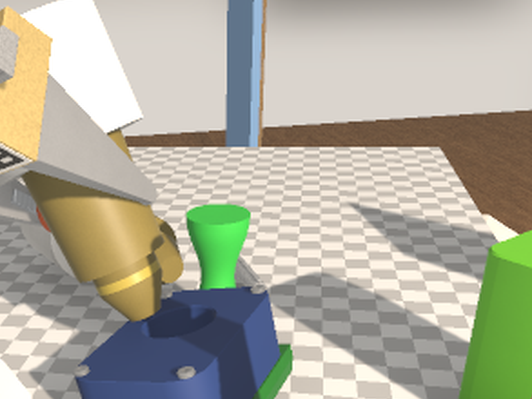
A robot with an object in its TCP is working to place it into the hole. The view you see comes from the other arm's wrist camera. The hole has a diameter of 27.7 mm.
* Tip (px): x=145, y=314
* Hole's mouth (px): x=178, y=320
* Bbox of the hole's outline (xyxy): [142, 305, 214, 337]
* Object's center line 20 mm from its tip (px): x=123, y=267
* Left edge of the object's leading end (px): x=130, y=320
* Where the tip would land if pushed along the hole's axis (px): x=147, y=321

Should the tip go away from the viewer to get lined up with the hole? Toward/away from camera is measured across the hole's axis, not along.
No

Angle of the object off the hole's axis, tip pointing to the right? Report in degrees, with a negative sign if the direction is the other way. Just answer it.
10

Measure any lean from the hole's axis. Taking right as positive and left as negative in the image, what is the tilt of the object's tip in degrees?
10°

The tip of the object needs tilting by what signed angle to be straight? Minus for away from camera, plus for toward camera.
-7°

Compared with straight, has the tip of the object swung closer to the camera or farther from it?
closer
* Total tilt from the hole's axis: 12°
